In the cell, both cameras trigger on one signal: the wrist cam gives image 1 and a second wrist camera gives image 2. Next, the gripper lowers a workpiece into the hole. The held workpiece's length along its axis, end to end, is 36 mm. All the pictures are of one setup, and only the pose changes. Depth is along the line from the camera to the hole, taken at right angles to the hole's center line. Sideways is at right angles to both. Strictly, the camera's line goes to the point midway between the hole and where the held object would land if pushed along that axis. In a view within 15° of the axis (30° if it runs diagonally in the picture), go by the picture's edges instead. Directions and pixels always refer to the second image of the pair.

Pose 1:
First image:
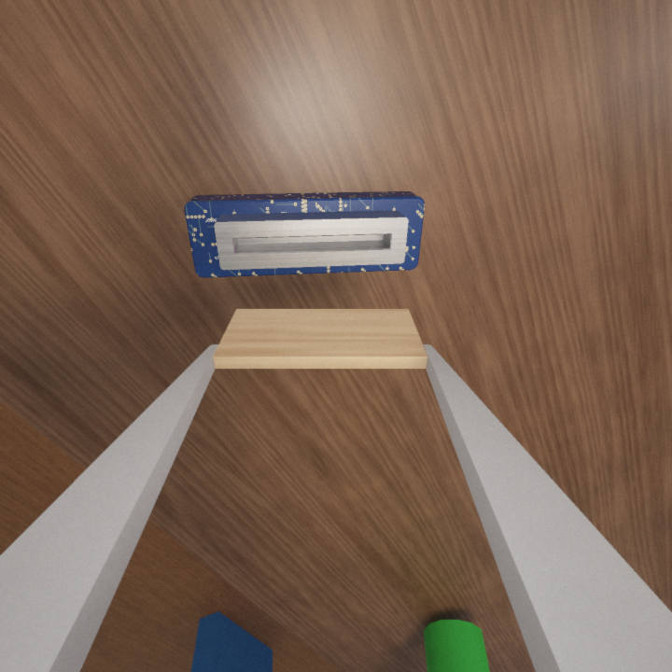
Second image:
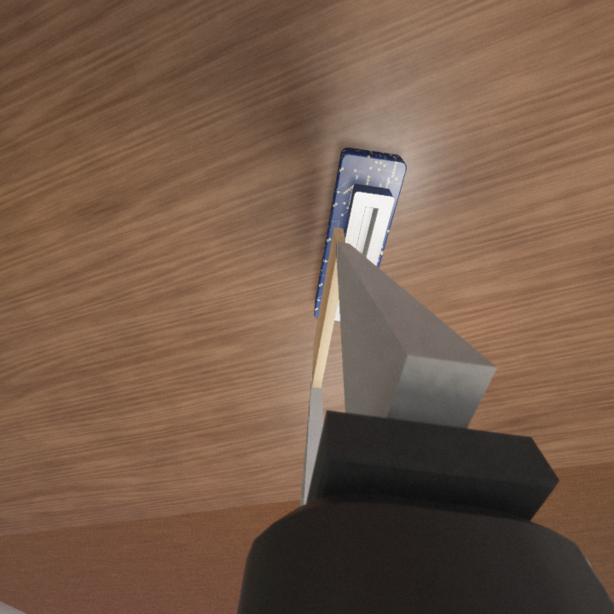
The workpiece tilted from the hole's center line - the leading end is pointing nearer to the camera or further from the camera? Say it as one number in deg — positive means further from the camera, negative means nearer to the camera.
6

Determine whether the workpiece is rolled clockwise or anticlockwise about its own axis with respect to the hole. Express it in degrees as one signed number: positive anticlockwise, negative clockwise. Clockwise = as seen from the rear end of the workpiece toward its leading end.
0

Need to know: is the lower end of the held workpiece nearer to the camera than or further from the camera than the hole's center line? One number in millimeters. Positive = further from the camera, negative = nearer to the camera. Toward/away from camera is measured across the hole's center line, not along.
-3.7

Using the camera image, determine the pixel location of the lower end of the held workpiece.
[326, 291]

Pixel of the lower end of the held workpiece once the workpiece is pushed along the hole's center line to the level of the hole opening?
[327, 262]

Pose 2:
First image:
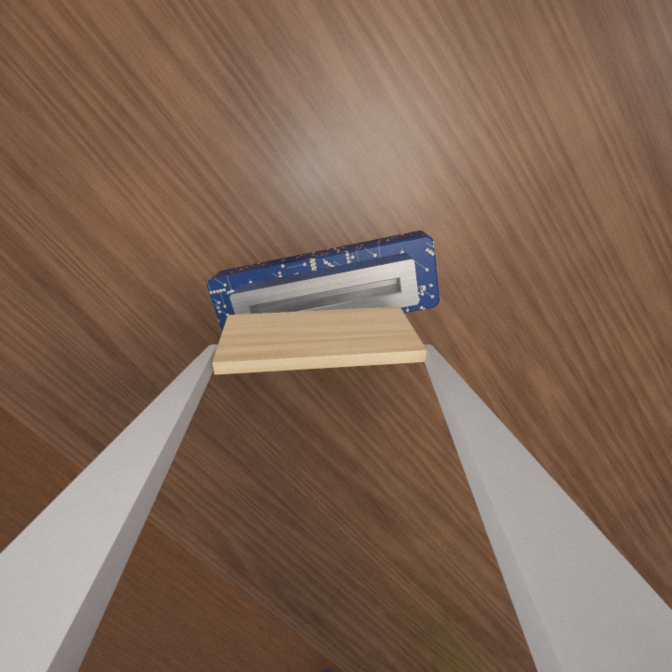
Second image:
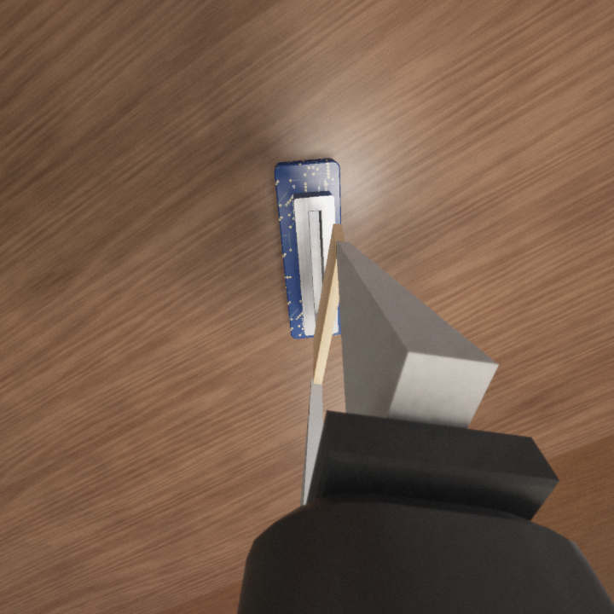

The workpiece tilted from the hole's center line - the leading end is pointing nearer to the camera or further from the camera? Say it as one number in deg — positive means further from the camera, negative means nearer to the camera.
-5

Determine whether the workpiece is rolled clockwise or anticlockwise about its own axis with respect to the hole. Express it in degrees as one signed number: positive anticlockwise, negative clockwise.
-11

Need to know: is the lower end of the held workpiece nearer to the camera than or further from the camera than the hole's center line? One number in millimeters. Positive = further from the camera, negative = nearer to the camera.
-1.7

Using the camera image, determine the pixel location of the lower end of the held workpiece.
[326, 286]

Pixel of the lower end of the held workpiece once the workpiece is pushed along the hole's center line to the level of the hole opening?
[321, 268]

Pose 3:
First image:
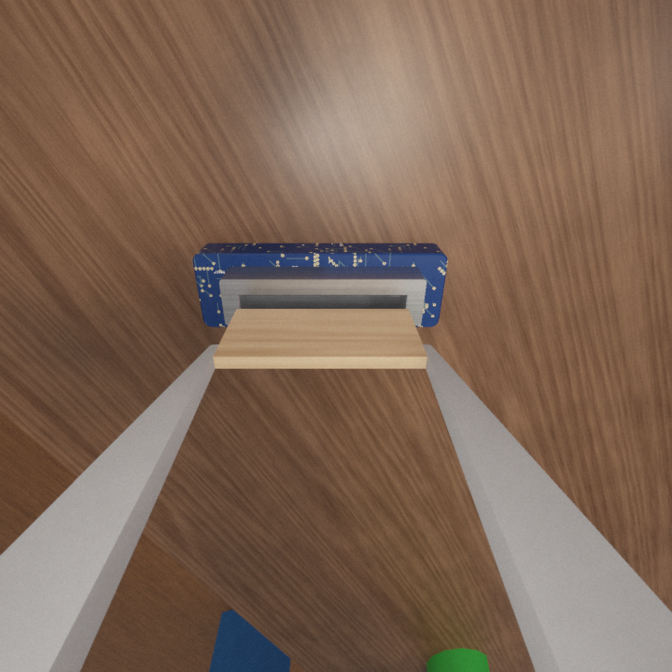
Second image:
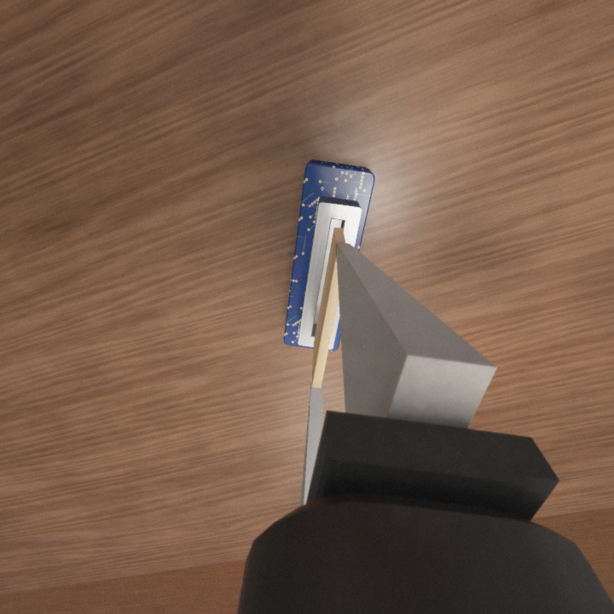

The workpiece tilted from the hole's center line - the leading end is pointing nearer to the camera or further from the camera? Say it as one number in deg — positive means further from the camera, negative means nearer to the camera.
0

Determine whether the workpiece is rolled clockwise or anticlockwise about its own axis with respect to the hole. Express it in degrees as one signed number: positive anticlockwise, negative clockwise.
0

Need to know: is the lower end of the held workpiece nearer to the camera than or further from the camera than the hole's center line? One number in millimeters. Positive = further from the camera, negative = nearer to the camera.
0.0

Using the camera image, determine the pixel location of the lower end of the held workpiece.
[326, 291]

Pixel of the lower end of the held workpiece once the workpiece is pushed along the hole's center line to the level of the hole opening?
[326, 283]

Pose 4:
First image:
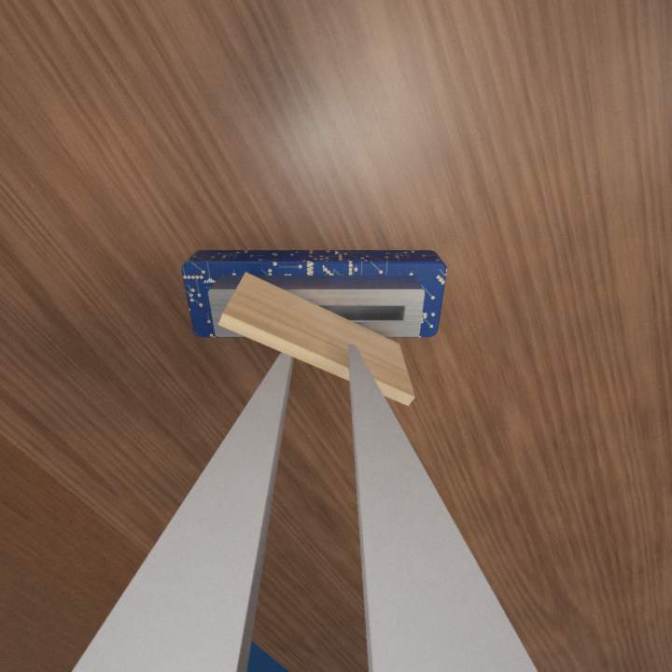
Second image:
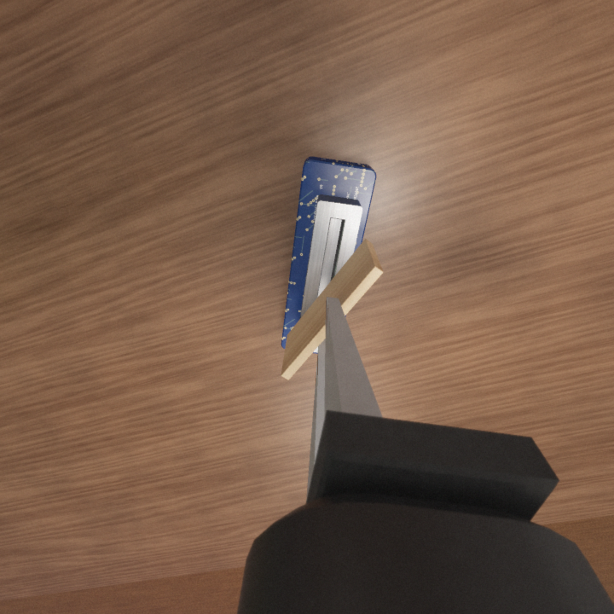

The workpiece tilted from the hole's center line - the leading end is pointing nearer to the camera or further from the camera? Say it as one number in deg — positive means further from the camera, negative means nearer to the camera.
0

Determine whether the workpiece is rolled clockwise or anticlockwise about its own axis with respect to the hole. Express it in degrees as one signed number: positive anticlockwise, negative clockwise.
-27

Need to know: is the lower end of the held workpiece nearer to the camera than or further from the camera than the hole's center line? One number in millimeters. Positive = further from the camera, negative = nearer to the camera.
2.9

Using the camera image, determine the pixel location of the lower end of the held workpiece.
[326, 292]

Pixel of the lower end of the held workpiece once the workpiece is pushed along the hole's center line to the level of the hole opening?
[326, 290]

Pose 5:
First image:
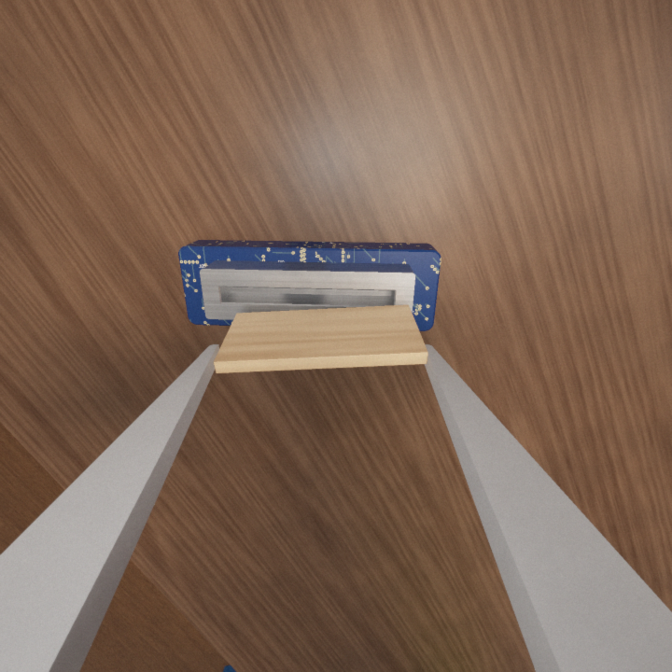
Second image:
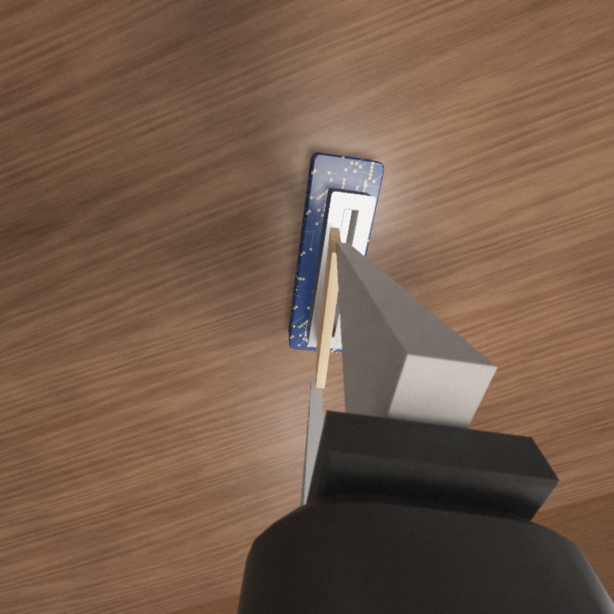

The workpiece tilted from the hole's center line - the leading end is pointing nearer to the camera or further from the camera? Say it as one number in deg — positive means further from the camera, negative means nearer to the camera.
0

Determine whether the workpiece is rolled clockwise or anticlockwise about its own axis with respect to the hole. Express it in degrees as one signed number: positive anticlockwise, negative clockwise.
3

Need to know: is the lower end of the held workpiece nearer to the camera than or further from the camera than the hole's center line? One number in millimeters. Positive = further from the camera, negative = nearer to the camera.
3.1

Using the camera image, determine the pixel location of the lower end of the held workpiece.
[326, 291]

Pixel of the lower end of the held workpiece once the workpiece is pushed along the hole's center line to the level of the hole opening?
[326, 289]
